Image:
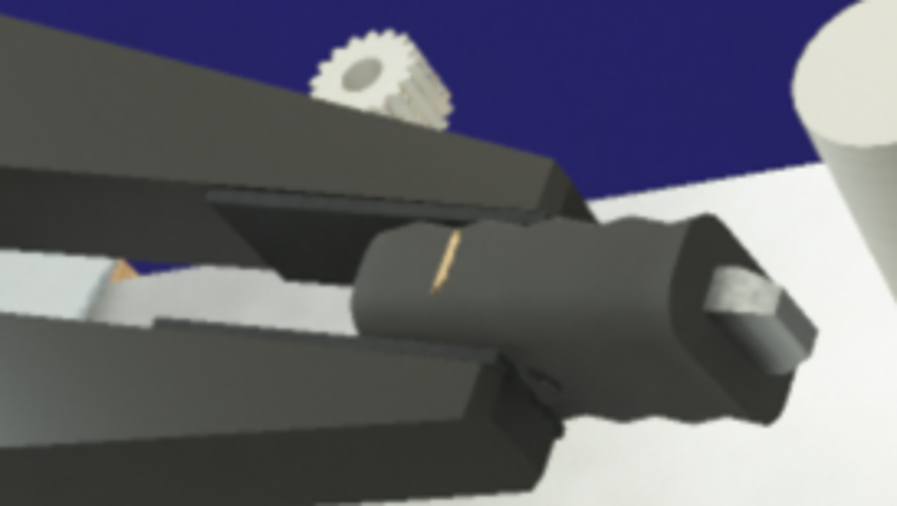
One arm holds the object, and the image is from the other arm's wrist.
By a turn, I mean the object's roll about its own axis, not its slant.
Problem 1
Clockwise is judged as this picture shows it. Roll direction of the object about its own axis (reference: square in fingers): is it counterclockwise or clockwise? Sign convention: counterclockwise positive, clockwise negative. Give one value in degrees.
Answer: 0
